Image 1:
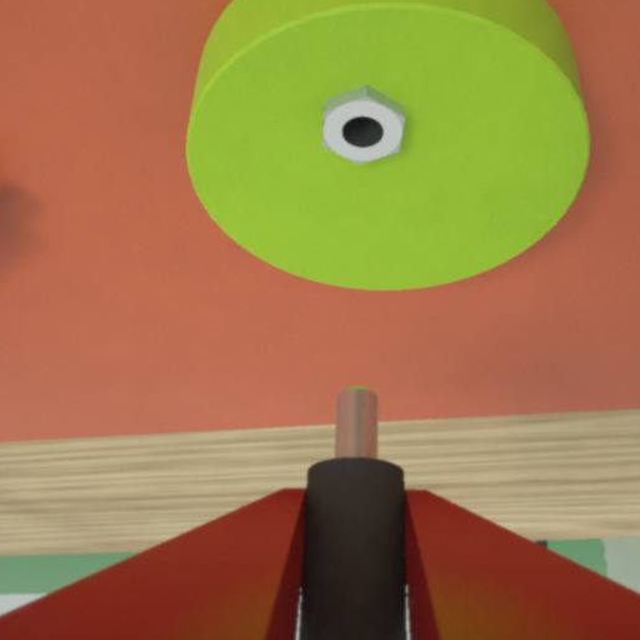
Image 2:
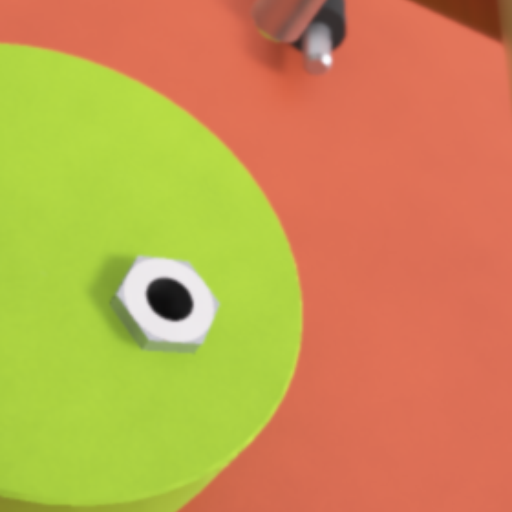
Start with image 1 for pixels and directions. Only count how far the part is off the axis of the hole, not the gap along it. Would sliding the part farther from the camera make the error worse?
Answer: Yes

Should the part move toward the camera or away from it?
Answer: toward
